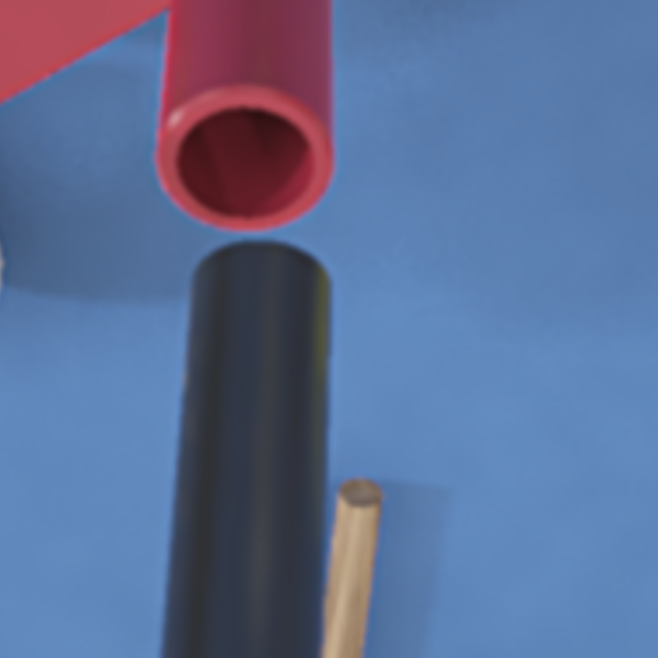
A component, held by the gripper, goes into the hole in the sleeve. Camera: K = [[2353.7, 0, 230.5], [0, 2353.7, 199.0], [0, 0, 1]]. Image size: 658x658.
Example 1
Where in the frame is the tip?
(261, 288)

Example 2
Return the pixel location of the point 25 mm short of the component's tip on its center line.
(244, 611)

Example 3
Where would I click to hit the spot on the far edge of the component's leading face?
(260, 336)

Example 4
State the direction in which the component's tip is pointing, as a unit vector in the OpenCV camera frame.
[0.05, -0.70, 0.71]

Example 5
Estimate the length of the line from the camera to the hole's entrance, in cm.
16.6 cm

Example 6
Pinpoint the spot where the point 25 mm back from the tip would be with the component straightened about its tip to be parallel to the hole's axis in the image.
(254, 568)

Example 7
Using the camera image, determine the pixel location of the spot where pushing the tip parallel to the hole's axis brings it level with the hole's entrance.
(265, 140)

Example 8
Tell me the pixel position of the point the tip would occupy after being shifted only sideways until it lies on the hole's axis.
(239, 313)

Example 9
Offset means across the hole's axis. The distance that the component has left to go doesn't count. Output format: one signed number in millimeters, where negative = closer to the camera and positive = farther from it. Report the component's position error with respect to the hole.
-2.1

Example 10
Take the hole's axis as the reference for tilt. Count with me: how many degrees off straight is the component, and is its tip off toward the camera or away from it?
9 degrees, toward the camera.

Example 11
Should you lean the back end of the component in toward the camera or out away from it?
toward

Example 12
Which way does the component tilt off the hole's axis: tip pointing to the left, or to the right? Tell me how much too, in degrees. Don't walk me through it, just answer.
right, 1°

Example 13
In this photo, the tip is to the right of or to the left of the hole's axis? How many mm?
right, 1.4 mm

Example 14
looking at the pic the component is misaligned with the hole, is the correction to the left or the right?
to the left
